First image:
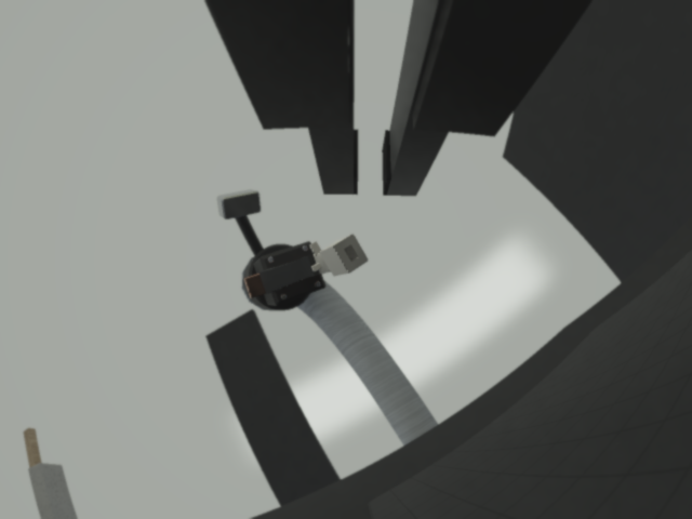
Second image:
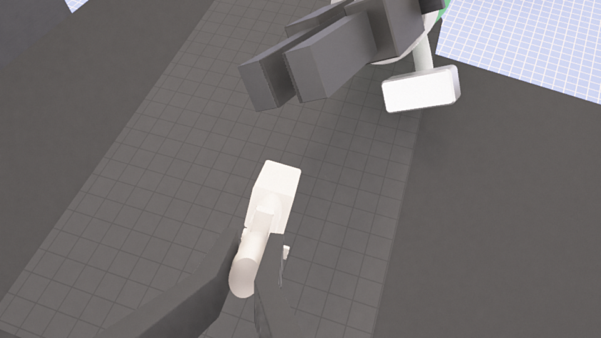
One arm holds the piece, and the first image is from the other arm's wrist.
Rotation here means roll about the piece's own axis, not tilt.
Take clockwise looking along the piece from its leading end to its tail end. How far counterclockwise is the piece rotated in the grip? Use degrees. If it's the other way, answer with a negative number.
+12
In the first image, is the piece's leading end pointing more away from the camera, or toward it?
Toward
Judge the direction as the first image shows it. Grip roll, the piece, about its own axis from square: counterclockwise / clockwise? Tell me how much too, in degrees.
12° counterclockwise
